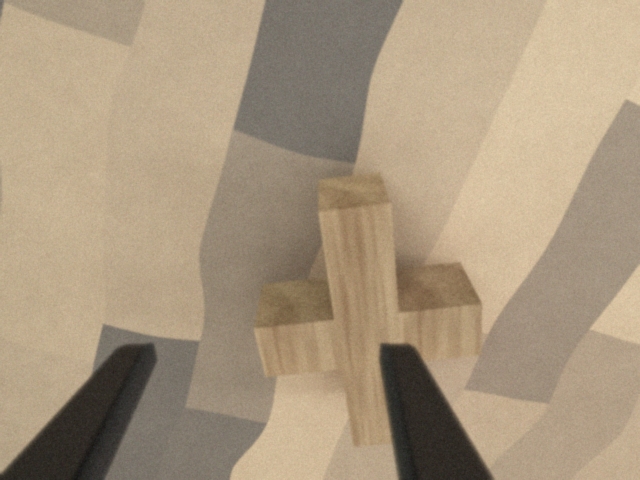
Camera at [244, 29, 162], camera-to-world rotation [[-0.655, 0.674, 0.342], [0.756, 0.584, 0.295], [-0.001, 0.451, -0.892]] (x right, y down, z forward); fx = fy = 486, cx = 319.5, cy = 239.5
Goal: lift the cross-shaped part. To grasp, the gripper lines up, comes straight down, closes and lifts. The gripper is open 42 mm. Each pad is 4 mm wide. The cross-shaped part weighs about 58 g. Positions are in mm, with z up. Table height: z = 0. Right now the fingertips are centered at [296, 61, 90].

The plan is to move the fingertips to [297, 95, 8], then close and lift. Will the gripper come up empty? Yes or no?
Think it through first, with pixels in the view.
Open fingertips: [304, 255] and [420, 254]
Their height above the table: 8 mm
Way in: clear.
The fingers overlap it by 20 mm from their tips.
Width at the pads: 21 mm
Once gripped, the pads press on it about 5° from head-on.
Weight: about 58 g
Center of mass: [365, 317], 23 mm horizontally from the middle of where it's gripped
The pads can hold that.
Answer: No
